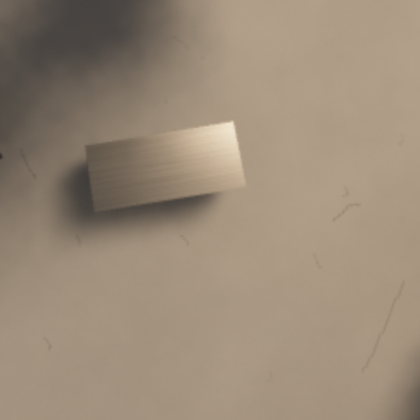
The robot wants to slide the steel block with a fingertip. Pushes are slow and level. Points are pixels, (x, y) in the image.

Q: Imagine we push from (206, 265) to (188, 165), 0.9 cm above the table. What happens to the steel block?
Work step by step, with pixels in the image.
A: In the image, it goes mostly up.
The center of mass is at (161, 169).
The push's line passes right of the center of mass.
Pushing up, right of the center of mass, turns it counterclockwise.
Answer: It slides, and turns counterclockwise by about 40° (seen from above).
